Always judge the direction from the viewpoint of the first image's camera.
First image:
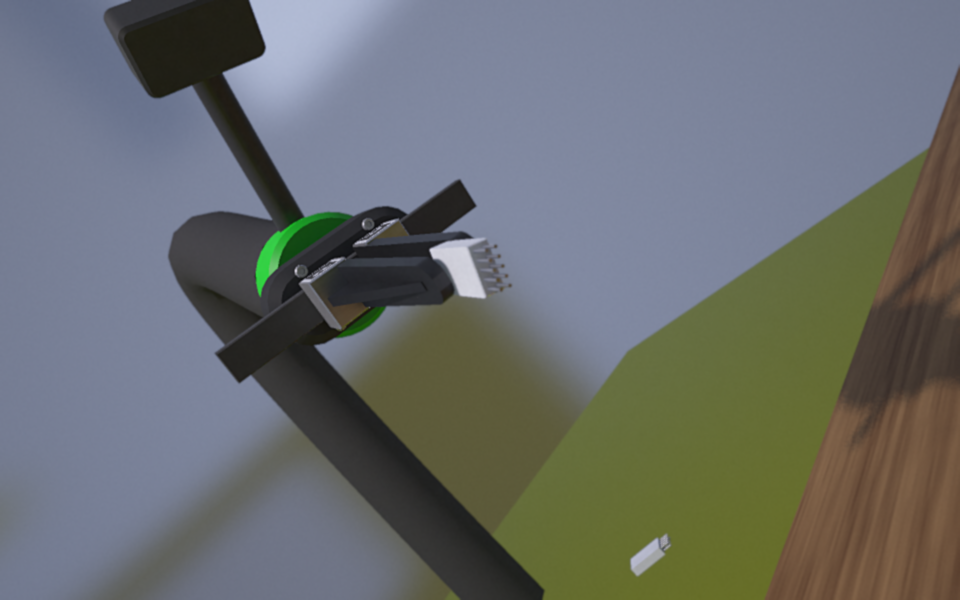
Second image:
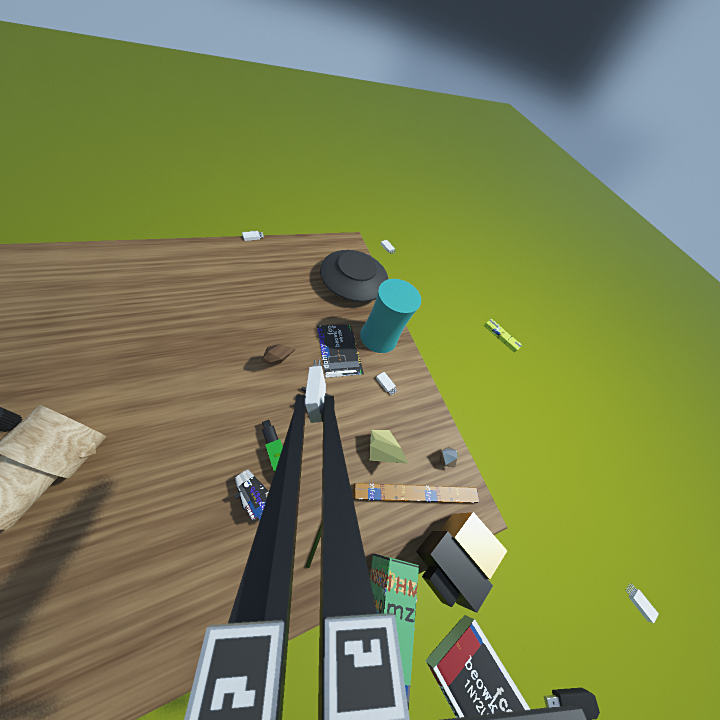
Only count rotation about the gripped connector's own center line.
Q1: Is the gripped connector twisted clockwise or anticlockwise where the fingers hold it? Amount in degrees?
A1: clockwise, 13°
